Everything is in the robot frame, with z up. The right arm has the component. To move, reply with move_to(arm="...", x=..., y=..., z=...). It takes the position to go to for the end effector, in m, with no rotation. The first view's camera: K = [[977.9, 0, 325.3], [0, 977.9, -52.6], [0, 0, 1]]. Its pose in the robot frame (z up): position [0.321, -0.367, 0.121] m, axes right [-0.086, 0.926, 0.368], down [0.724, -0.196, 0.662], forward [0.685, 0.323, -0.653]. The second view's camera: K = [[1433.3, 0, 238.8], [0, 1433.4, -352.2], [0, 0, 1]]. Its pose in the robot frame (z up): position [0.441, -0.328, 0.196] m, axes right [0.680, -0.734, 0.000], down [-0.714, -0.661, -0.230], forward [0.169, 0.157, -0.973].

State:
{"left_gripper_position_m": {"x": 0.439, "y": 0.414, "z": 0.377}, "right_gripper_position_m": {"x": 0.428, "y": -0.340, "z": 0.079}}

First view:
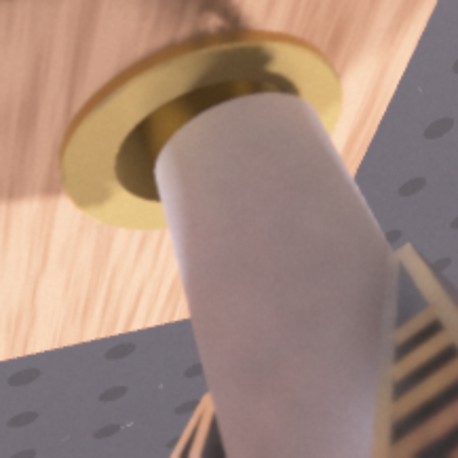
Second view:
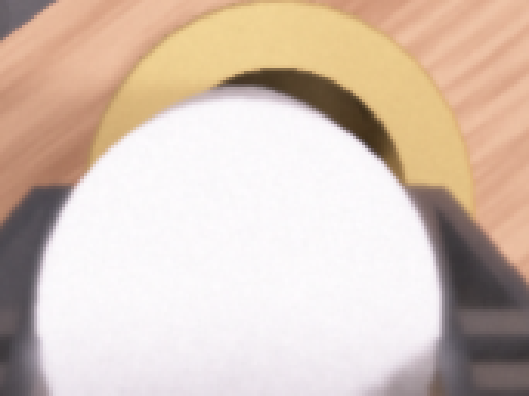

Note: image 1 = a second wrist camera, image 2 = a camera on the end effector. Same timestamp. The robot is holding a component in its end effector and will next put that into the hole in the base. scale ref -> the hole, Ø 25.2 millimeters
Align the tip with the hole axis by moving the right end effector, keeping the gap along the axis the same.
move_to(arm="right", x=0.431, y=-0.343, z=0.079)

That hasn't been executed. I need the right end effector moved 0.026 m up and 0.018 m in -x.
move_to(arm="right", x=0.410, y=-0.340, z=0.105)
